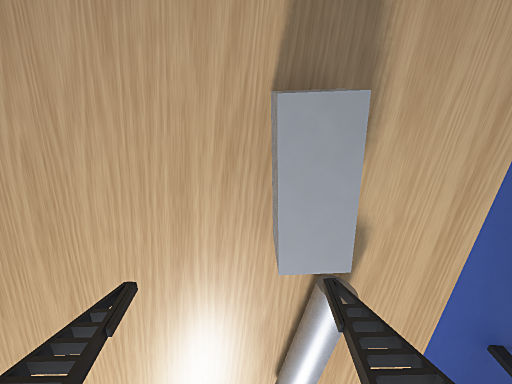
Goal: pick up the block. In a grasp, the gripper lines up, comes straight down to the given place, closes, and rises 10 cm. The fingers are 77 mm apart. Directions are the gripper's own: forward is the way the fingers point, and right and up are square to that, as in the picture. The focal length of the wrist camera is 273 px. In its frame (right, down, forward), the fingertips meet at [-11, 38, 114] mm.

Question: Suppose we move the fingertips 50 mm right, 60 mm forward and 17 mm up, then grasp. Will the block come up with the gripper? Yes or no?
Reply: No

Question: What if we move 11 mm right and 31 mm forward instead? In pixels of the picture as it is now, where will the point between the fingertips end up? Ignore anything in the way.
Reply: [255, 243]

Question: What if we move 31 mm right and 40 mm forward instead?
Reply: [292, 234]

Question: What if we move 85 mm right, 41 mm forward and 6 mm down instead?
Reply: [385, 241]

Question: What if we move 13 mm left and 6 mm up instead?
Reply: [198, 272]
